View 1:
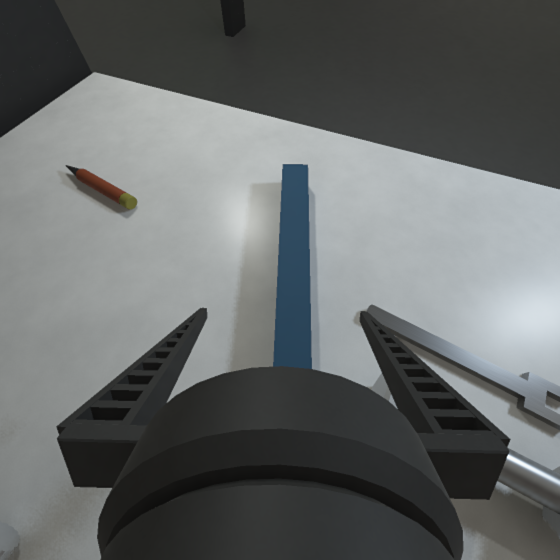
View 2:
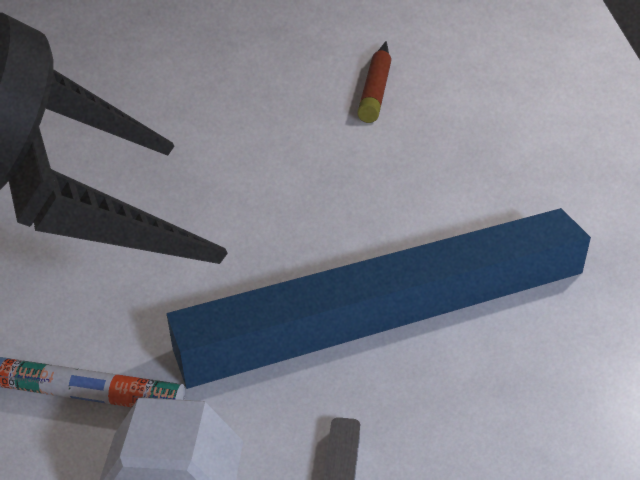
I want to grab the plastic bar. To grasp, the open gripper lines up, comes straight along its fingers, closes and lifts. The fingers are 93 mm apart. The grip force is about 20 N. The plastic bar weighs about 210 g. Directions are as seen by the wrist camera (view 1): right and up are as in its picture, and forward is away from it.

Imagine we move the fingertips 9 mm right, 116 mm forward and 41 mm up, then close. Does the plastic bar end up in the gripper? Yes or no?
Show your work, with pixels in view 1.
Open fingertips: [245, 259] and [336, 260]
Their height above the table: 25 mm
Way in: clear.
The fingers overlap it by 10 mm from their tips.
Width at the pads: 31 mm
Once gripped, the pads press on it head-on.
Weight: about 210 g
Center of mass: [293, 255]
The pads can hold that.
Answer: Yes
